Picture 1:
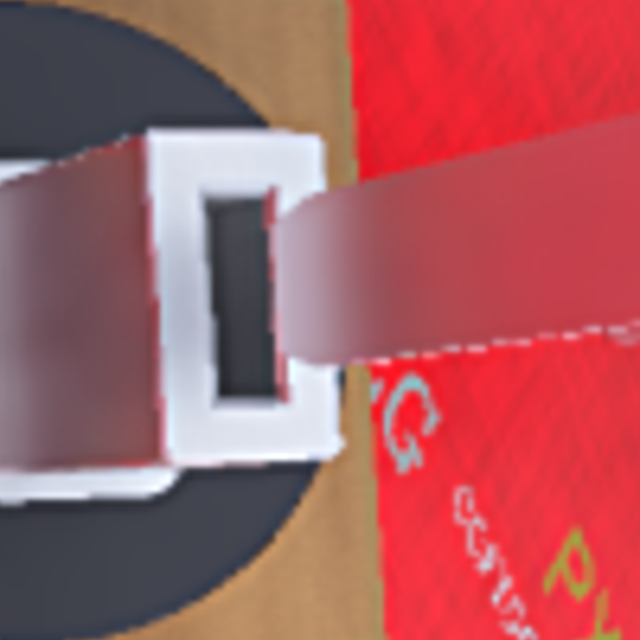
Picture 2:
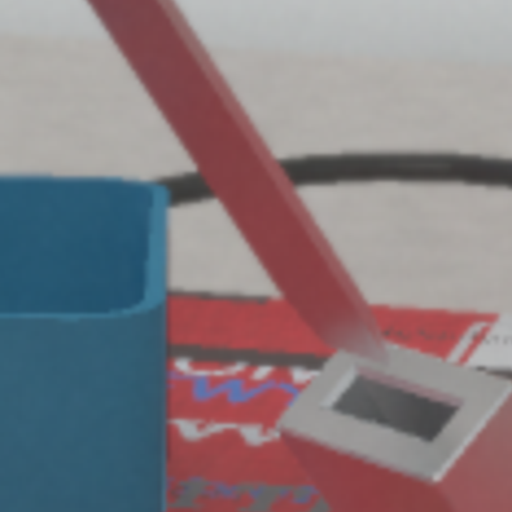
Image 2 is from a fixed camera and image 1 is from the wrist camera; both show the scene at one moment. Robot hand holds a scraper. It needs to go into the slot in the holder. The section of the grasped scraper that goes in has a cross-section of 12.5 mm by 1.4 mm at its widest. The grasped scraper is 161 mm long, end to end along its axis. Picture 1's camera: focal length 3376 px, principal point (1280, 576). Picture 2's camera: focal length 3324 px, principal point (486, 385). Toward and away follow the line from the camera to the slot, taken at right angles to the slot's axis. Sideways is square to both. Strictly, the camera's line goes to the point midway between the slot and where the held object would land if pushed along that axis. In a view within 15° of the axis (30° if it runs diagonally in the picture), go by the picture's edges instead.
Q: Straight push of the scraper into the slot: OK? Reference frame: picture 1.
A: Yes. It's lined up and straight, so slide it straight in.
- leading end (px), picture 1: (280, 289)
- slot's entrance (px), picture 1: (245, 296)
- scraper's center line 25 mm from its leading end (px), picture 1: (411, 264)
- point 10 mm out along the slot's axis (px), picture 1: (292, 287)
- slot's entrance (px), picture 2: (391, 403)
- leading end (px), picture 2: (359, 353)
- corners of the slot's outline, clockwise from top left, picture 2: (354, 370), (457, 403), (430, 437), (327, 402)
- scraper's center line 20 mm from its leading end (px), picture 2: (267, 212)
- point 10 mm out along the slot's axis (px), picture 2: (347, 336)
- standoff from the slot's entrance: 7.5 mm
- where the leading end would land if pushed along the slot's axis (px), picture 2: (391, 403)
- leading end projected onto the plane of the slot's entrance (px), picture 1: (245, 296)
